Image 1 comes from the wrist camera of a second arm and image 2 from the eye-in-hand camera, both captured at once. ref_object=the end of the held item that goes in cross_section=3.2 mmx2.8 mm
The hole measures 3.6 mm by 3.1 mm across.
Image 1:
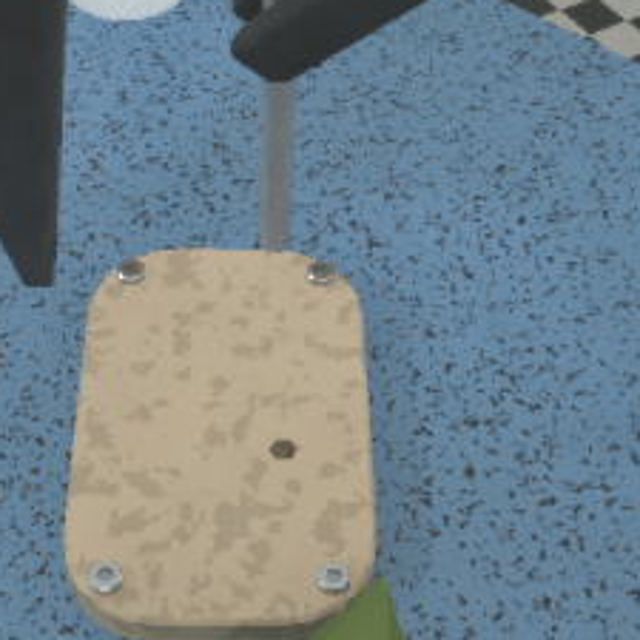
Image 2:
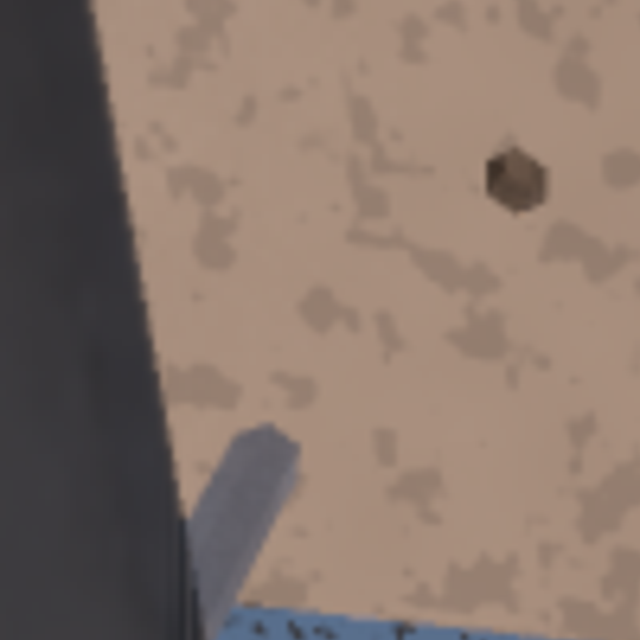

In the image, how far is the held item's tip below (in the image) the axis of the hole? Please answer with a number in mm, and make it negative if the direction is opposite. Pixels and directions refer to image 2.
1.4

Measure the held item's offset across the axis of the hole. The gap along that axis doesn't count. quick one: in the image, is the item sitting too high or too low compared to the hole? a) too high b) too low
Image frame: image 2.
b

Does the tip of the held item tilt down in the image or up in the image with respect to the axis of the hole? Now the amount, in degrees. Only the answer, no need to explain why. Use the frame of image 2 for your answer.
0 degrees

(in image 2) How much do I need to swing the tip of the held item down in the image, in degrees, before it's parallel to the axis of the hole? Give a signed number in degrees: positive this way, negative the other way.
0
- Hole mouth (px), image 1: [282, 449]
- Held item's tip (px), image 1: [274, 243]
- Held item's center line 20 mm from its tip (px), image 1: [278, 107]
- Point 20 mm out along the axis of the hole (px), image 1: [287, 344]
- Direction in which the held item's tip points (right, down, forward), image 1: [-0.02, 0.60, 0.80]
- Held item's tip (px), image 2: [267, 454]
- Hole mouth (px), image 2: [516, 181]
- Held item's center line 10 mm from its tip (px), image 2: [214, 552]
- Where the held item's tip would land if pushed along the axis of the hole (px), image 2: [449, 206]
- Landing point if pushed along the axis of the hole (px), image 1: [269, 426]

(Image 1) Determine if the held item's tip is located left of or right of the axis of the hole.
Left

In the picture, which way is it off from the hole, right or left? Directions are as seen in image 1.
left

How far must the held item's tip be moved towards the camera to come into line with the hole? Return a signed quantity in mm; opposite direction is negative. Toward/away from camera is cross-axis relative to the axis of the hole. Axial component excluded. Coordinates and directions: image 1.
3.5

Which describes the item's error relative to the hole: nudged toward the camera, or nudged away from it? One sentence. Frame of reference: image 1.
It's nudged away from the camera.
